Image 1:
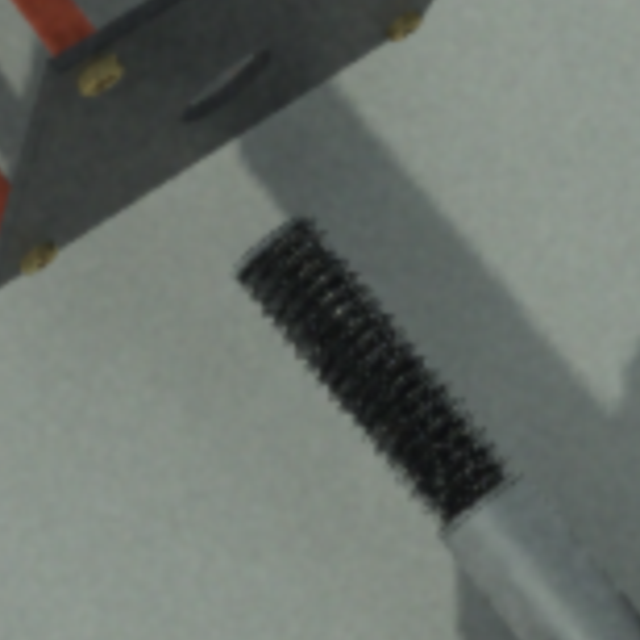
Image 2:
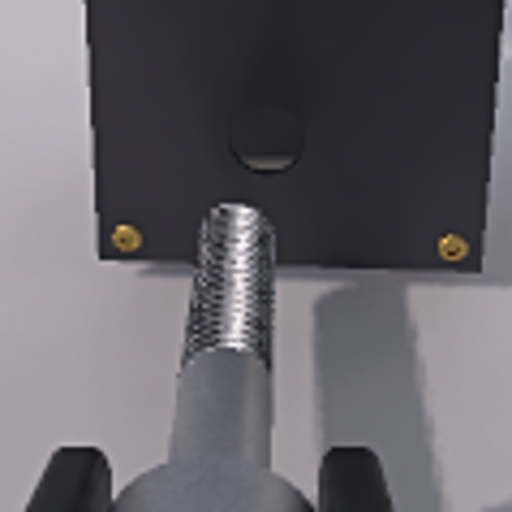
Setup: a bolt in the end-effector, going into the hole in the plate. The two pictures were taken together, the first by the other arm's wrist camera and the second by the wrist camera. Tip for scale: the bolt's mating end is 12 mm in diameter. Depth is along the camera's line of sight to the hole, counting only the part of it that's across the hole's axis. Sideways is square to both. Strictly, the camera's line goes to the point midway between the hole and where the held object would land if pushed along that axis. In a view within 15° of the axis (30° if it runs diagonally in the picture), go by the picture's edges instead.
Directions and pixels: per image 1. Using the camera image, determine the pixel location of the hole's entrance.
[226, 87]

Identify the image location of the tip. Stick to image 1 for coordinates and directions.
[269, 243]

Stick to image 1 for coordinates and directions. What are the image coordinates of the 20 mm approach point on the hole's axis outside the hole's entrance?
[337, 228]

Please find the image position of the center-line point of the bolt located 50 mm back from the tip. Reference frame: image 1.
[571, 616]

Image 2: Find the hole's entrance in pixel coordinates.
[267, 140]

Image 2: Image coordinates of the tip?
[237, 235]

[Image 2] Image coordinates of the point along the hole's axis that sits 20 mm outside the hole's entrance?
[261, 198]

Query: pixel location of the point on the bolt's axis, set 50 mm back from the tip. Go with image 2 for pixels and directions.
[218, 471]

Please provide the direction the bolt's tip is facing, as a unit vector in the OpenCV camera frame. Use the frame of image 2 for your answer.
[0.02, -0.34, 0.94]

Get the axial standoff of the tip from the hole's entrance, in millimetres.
15.6 mm

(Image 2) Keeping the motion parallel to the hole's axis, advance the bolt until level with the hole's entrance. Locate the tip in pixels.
[243, 187]

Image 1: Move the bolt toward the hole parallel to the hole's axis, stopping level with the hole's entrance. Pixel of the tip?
[185, 135]

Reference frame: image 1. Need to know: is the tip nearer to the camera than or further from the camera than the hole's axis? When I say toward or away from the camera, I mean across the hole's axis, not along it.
Further

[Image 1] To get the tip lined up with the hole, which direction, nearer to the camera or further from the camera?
Nearer

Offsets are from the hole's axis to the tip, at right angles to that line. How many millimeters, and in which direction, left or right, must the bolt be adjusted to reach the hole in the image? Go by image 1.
7.0 mm, right

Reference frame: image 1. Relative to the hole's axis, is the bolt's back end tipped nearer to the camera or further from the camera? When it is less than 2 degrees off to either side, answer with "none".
none
